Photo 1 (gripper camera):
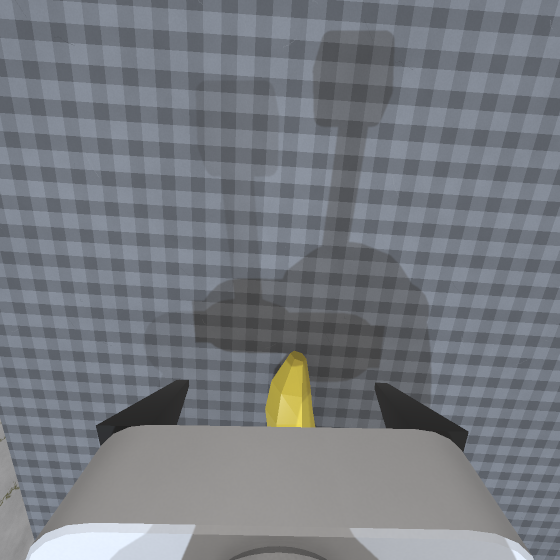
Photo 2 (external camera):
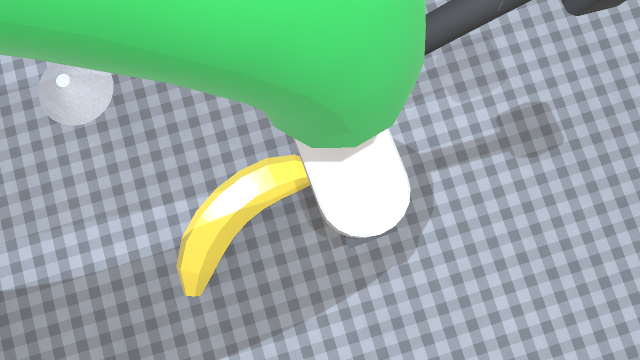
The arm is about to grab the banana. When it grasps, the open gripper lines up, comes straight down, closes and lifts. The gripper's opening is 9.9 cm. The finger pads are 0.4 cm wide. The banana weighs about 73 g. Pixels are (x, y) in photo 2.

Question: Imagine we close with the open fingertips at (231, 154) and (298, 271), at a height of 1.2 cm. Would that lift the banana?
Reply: Yes
